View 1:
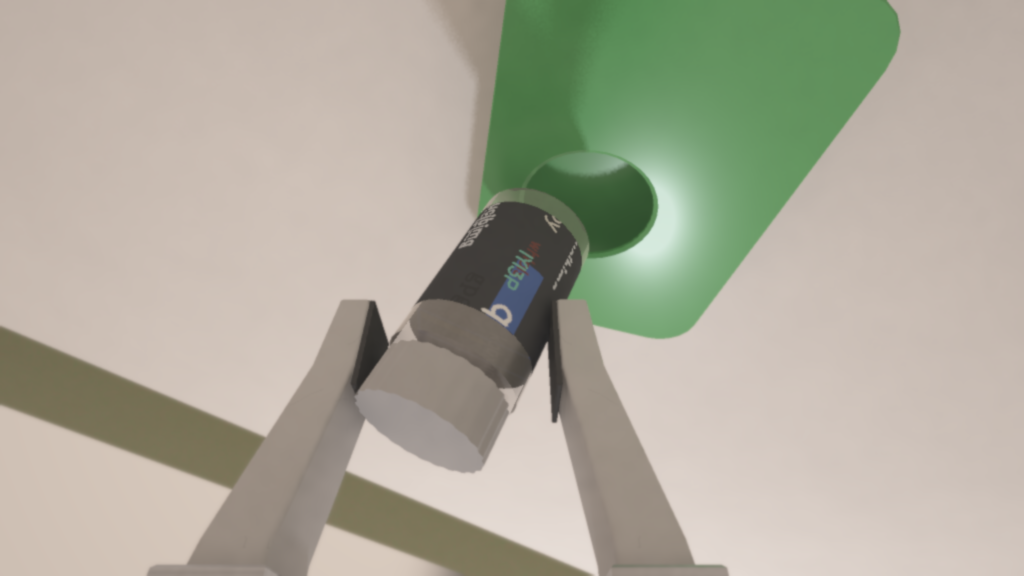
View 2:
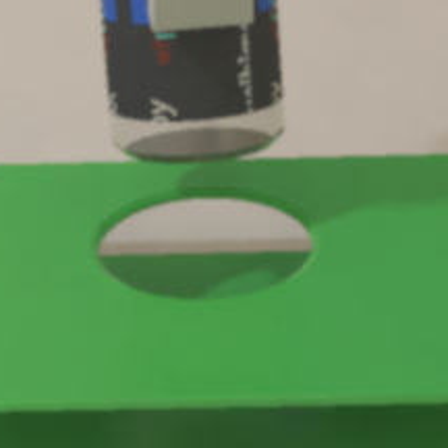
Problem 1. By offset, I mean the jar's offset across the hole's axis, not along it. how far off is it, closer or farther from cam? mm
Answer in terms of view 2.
farther, 13 mm
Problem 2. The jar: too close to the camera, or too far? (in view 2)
Too far
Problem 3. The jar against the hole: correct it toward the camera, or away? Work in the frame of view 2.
toward the camera
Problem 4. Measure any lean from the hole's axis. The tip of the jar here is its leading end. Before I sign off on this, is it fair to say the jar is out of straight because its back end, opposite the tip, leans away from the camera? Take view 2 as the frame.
Yes
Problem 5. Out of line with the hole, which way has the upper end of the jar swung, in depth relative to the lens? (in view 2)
Away from the lens
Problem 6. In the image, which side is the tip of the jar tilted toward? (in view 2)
Right
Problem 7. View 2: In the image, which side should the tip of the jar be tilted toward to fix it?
Left
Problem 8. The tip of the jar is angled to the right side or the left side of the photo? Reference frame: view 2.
It is angled to the right side.
